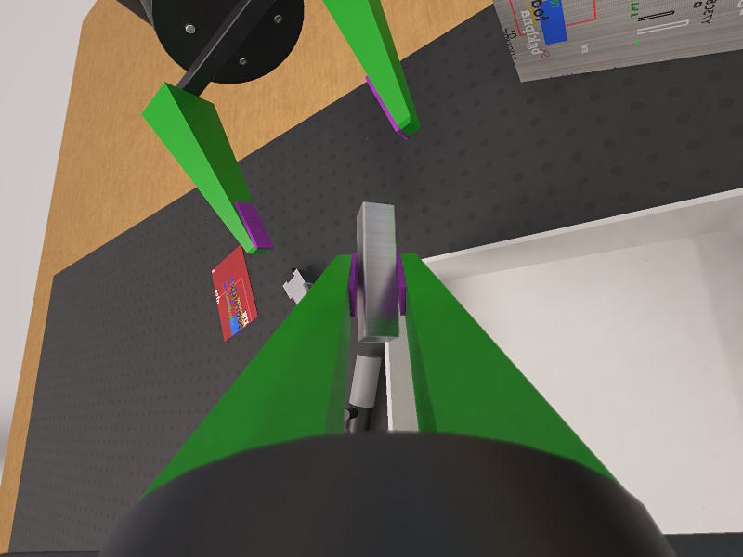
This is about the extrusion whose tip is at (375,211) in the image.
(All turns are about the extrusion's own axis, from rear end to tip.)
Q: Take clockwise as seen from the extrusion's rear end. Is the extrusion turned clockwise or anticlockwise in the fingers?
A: clockwise
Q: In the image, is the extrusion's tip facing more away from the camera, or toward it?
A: away
